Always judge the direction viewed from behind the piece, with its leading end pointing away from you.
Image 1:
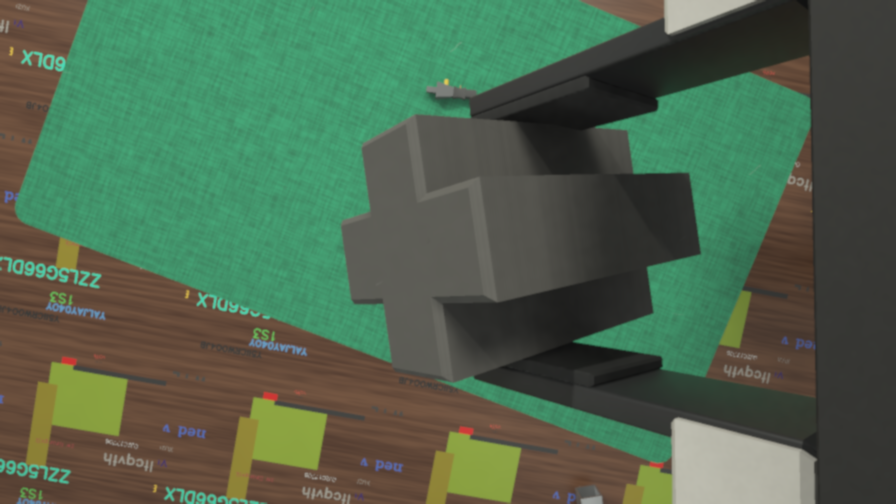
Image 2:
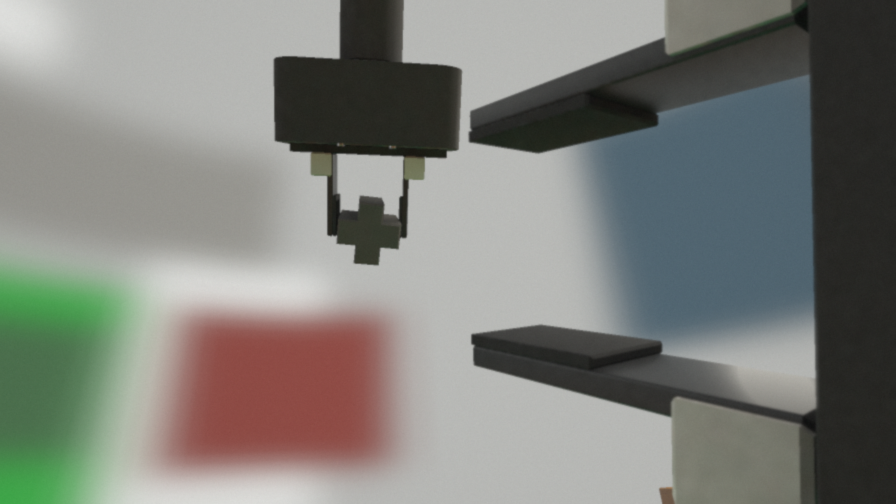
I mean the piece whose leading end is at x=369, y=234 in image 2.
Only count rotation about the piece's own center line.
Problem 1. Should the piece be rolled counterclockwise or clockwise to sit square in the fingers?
clockwise
